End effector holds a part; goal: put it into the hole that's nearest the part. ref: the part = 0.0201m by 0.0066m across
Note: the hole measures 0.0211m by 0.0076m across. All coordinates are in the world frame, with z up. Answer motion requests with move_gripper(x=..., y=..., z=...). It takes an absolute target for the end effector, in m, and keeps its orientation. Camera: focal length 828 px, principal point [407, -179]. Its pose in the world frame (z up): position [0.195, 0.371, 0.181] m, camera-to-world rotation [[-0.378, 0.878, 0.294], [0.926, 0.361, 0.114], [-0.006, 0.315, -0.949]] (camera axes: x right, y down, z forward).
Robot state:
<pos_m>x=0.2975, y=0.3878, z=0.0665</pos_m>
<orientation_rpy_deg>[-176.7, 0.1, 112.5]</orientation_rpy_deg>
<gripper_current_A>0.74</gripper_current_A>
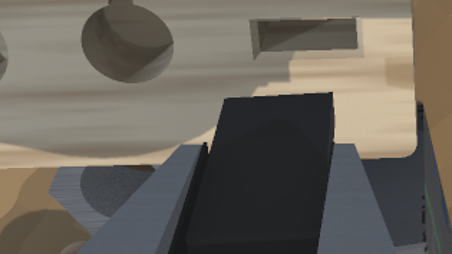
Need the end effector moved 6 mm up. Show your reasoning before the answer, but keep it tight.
Now at x=0.2975, y=0.3878, z=0.0665
Move by x=0.0000, y=0.0000, z=0.0060
x: 0.2975 + 0.0000 = 0.2975
y: 0.3878 + 0.0000 = 0.3878
z: 0.0665 + 0.0060 = 0.0725
Answer: move_gripper(x=0.2975, y=0.3878, z=0.0725)
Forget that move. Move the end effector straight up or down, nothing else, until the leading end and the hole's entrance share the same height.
move_gripper(x=0.2975, y=0.3878, z=0.0447)
